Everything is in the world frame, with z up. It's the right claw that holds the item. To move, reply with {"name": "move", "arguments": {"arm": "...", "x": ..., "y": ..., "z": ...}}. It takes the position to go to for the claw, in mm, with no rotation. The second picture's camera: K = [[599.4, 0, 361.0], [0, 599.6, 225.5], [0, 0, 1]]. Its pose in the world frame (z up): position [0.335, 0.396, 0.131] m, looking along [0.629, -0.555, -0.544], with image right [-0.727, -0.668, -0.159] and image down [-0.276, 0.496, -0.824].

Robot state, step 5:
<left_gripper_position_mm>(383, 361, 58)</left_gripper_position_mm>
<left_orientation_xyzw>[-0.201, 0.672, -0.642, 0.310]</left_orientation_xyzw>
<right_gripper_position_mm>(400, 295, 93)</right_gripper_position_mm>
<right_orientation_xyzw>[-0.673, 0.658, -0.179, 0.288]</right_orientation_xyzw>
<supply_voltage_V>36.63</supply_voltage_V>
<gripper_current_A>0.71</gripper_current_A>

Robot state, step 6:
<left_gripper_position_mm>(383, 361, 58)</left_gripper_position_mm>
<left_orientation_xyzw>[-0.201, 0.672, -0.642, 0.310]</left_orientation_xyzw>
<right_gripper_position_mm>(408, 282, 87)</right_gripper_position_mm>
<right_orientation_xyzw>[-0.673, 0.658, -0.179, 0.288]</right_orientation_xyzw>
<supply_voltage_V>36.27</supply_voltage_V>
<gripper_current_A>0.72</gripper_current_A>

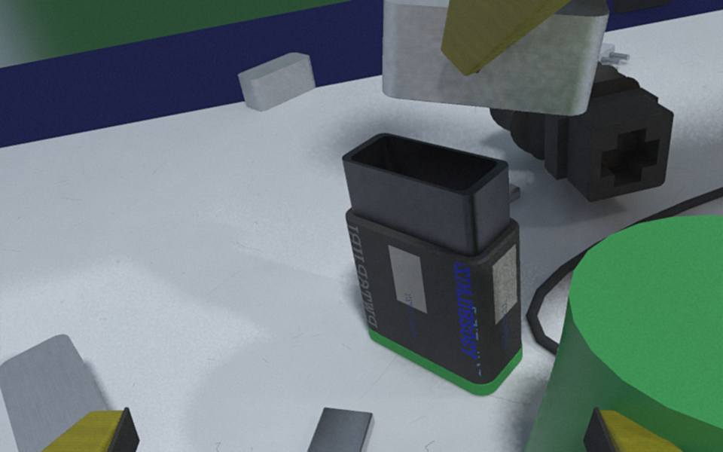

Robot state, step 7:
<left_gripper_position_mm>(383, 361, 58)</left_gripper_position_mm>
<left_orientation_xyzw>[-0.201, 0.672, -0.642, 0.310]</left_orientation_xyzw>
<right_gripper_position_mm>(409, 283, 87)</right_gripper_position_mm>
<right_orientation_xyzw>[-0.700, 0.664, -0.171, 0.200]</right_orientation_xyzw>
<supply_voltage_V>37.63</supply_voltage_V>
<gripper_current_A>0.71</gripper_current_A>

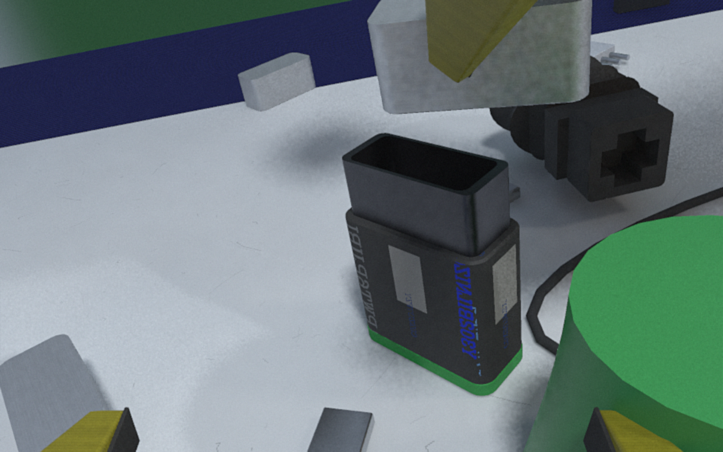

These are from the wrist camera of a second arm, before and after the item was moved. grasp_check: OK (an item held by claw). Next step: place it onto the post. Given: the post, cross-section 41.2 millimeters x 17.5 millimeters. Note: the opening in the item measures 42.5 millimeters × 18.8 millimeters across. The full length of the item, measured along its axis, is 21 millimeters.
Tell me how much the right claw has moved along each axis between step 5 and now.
(9, -12, -6)
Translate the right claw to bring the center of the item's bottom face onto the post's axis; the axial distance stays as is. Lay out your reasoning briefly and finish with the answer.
Now at (409, 283, 87)
Move by (12, 11, 0)
x: 409 + 12 = 421
y: 283 + 11 = 294
z: 87 + 0 = 87
Answer: {"name": "move", "arguments": {"arm": "right", "x": 421, "y": 294, "z": 87}}
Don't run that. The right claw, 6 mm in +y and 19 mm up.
{"name": "move", "arguments": {"arm": "right", "x": 409, "y": 289, "z": 106}}
